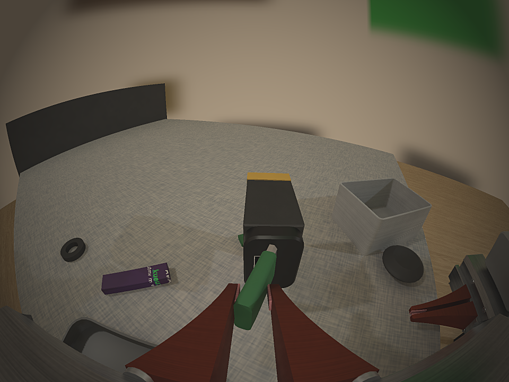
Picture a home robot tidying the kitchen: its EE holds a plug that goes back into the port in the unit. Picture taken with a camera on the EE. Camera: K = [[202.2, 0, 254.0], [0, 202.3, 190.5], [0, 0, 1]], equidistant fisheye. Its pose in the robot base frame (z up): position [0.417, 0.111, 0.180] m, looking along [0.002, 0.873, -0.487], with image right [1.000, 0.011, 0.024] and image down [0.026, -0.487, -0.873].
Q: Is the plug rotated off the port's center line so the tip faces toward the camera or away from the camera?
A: Away
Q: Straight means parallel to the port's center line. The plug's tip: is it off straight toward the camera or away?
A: Away, by 12°.
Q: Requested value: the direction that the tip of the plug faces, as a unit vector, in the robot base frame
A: [0.32, 0.93, -0.17]
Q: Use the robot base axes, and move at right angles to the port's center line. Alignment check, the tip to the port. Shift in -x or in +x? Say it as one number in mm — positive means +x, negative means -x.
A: -7.2
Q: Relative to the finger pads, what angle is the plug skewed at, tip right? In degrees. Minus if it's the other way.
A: 18
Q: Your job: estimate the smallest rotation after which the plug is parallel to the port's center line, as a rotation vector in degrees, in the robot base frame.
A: [10, 0, 19]
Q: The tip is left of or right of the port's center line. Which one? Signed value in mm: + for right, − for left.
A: 8.7
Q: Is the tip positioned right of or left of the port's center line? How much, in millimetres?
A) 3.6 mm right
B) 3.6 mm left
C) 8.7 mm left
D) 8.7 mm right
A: D
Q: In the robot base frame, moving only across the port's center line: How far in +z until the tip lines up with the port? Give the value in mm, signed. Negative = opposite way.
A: -18.4
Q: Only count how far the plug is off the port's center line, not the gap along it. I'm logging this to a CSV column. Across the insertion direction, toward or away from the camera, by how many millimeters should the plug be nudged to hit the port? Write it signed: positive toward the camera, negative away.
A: -17.7
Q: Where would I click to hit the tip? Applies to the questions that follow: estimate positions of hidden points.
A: (272, 254)
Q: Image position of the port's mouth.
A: (258, 263)
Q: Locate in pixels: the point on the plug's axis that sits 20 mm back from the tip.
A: (262, 277)
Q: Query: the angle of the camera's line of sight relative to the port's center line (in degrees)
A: 50 degrees
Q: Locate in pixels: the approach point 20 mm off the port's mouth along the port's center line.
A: (258, 289)
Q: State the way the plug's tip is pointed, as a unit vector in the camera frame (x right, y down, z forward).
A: [0.33, -0.30, 0.90]
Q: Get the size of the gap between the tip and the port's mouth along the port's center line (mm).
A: 8.6 mm
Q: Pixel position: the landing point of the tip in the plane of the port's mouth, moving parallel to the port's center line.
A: (271, 244)
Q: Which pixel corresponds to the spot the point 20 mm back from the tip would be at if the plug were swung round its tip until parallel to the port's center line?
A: (274, 283)
